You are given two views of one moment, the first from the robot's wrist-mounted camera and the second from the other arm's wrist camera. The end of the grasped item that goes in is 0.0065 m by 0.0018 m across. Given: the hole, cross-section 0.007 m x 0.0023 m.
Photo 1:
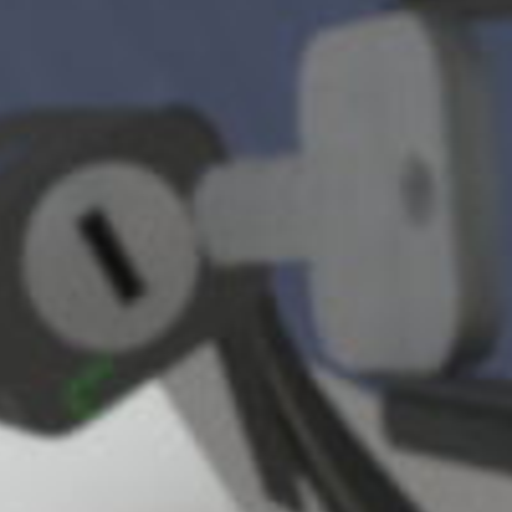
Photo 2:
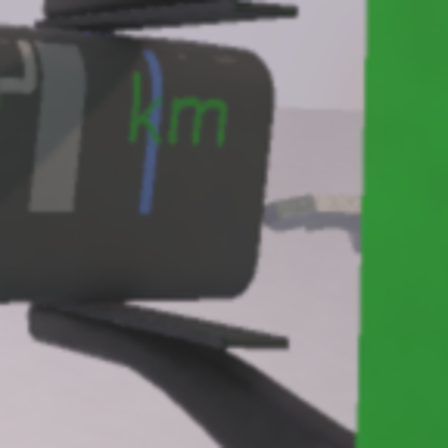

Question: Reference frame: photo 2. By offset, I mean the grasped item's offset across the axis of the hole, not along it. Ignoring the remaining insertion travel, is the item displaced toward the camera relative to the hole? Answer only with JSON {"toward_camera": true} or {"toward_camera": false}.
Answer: {"toward_camera": false}
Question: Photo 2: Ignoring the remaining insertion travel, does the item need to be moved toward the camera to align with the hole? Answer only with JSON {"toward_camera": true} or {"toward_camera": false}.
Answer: {"toward_camera": true}
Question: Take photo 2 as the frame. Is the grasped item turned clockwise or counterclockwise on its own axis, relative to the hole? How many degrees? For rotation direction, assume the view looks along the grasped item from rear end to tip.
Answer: clockwise, 29°
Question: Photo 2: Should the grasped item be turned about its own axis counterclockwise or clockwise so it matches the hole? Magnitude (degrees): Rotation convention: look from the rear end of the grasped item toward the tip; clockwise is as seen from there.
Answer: counterclockwise, 29°
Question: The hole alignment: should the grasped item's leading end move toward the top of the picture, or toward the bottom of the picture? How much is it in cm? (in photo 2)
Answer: up, 0.4 cm
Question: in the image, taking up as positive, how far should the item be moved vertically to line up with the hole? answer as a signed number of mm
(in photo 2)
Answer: +4 mm
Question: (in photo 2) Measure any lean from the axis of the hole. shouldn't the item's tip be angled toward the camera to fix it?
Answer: no
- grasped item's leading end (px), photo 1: (206, 212)
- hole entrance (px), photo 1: (111, 256)
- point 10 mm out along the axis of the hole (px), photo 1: (167, 264)
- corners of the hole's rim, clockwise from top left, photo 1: (72, 221), (100, 203), (150, 292), (122, 310)
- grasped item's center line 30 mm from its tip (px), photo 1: (402, 193)
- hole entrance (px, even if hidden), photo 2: (199, 172)
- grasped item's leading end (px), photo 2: (269, 213)
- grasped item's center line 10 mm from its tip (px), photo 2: (338, 213)
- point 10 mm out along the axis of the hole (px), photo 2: (280, 175)
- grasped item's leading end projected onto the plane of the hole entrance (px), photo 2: (184, 211)
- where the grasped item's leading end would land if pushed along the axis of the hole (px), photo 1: (146, 207)
